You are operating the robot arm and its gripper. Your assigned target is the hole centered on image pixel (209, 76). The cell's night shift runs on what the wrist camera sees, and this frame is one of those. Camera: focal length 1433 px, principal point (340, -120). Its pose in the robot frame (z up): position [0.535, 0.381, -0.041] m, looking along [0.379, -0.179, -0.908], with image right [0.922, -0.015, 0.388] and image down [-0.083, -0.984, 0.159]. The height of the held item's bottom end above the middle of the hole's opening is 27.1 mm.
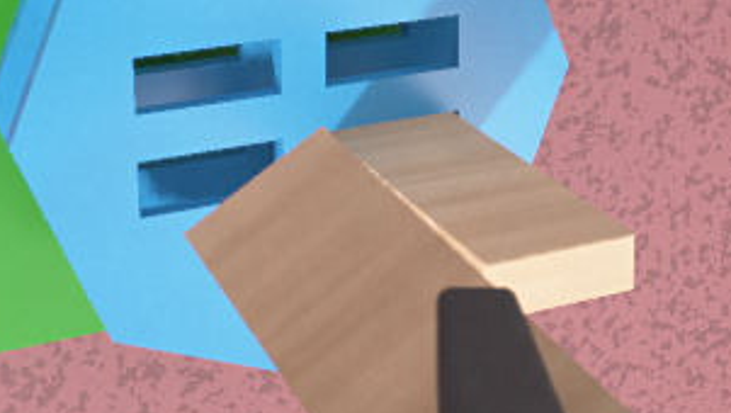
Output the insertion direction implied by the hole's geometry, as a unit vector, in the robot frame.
[0.00, 0.00, -1.00]

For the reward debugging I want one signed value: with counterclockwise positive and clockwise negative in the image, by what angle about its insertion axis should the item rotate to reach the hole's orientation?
-31°

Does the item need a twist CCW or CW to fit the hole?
It needs a 31° twist CW.

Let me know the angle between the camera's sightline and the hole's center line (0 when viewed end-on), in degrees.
25°

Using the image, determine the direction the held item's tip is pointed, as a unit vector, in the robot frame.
[0.00, 0.04, -1.00]

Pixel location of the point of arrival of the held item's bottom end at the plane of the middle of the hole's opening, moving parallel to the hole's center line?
(189, 117)

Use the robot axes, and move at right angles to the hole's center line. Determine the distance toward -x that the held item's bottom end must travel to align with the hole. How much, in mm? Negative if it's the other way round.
-2.6

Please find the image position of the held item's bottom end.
(267, 200)

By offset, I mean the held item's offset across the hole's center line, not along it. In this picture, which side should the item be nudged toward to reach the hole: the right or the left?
It should be nudged toward the right.

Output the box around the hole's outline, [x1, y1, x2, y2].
[132, 38, 282, 115]

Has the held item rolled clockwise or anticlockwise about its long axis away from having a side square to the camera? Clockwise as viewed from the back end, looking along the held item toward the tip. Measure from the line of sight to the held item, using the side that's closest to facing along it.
Clockwise

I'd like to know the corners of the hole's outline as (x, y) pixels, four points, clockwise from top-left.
(132, 57), (280, 38), (282, 93), (134, 115)

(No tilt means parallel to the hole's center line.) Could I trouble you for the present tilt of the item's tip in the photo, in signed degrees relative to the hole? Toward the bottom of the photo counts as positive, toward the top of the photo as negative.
-2°

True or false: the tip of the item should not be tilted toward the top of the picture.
True

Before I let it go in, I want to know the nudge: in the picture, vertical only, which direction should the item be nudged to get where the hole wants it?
Up

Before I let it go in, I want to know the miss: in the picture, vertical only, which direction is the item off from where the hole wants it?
Down

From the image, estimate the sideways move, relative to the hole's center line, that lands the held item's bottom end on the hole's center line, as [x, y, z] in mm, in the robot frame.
[2.6, 4.6, 0.0]
